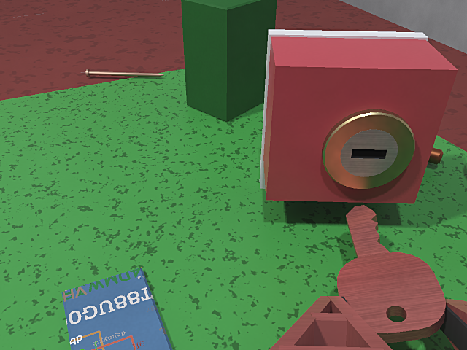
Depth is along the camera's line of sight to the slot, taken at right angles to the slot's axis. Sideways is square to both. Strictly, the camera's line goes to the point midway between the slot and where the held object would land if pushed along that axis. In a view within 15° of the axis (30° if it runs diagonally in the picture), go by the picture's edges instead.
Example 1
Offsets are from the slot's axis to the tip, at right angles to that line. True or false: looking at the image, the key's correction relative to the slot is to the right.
True
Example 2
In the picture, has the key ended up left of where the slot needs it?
Yes
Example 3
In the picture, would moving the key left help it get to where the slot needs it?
No
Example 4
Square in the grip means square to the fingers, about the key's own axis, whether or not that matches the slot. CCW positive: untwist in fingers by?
-14.5°
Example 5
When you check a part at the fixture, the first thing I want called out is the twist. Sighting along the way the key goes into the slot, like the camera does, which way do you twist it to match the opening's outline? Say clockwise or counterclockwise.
clockwise
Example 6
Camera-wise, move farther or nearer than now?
Nearer
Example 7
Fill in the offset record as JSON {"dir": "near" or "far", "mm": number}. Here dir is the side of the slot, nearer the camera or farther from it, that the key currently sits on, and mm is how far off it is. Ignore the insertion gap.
{"dir": "far", "mm": 15.0}
